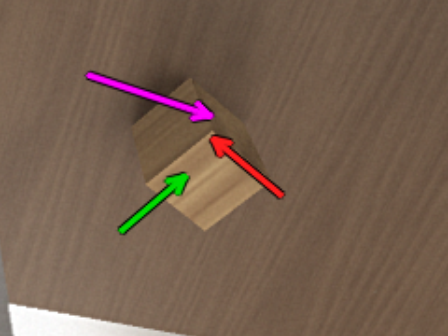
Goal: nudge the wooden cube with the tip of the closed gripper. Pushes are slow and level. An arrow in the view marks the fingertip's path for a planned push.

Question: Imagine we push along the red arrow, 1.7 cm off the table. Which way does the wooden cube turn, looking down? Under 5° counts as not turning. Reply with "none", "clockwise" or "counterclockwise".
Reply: counterclockwise
